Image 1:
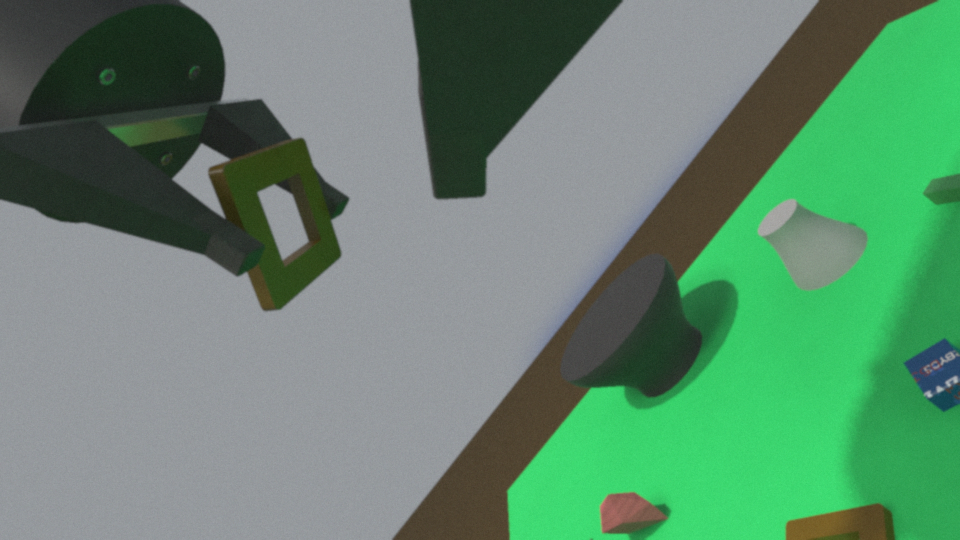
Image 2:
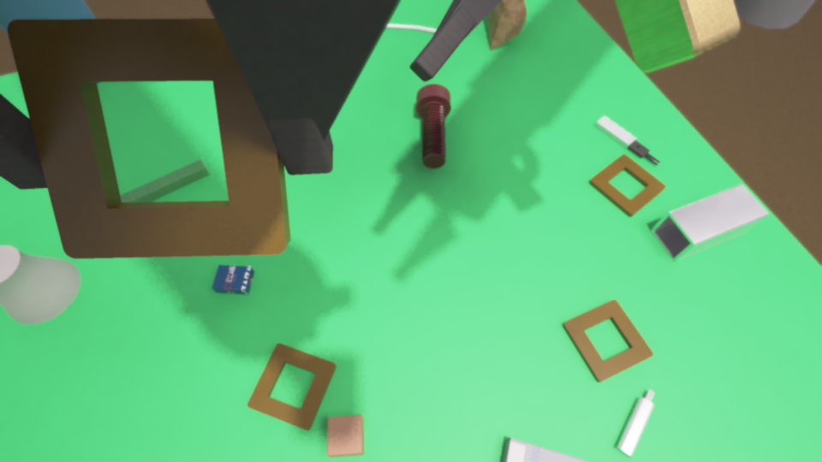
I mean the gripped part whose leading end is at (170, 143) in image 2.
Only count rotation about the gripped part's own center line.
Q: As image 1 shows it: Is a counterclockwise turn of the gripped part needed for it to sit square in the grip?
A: no

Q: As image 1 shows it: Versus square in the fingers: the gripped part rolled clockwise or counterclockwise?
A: counterclockwise

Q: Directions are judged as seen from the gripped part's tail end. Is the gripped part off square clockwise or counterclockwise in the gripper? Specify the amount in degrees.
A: clockwise, 2.1 degrees

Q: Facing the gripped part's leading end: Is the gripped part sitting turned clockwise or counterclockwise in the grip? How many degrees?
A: counterclockwise, 2.1 degrees
